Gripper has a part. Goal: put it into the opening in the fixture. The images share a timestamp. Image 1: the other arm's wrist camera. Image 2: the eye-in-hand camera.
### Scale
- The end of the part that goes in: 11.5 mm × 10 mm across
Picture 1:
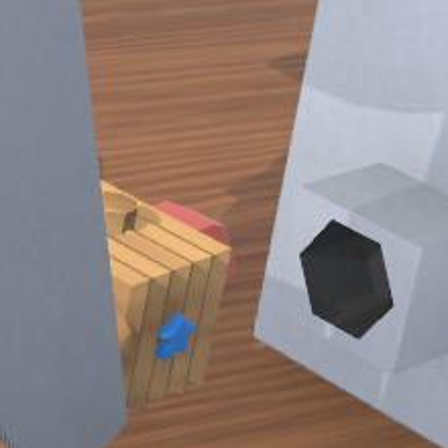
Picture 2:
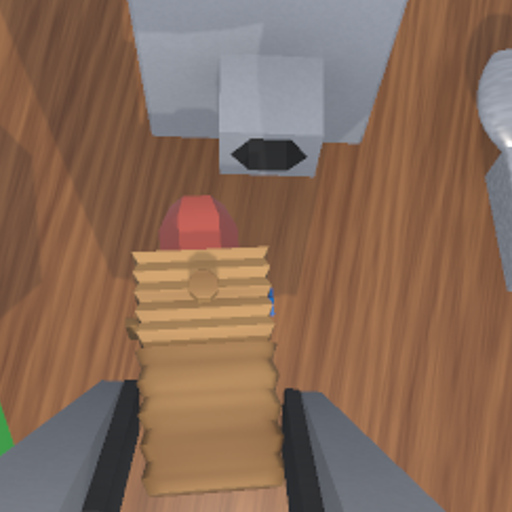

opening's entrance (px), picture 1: (345, 279)
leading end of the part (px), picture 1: (204, 250)
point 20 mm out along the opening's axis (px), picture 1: (201, 328)
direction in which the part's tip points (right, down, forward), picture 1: [0.69, -0.24, 0.68]
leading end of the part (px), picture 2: (196, 205)
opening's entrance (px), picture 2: (269, 155)
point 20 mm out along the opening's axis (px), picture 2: (268, 280)
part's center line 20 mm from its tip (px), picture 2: (205, 335)
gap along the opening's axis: 9 mm
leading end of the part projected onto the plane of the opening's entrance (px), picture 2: (198, 152)
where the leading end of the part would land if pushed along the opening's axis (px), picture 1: (263, 232)
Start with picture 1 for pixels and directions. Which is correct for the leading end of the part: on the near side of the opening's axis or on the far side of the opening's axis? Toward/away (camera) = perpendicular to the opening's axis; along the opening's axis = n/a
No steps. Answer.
far side
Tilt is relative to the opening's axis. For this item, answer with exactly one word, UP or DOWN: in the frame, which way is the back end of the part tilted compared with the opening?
DOWN
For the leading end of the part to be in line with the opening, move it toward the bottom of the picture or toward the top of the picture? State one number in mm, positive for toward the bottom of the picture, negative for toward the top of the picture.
7
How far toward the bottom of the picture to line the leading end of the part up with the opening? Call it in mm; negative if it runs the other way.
7
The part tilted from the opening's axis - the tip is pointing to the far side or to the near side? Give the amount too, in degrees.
4 deg to the far side
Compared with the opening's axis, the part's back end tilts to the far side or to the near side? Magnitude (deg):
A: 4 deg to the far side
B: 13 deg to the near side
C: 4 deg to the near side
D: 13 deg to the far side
C
